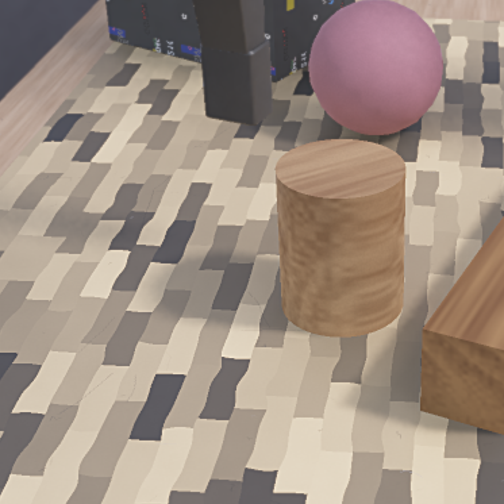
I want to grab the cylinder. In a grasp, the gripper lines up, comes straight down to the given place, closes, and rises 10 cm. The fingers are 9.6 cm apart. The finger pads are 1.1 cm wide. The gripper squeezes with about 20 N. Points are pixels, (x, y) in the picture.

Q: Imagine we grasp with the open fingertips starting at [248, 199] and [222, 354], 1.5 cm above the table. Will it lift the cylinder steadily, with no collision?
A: No.
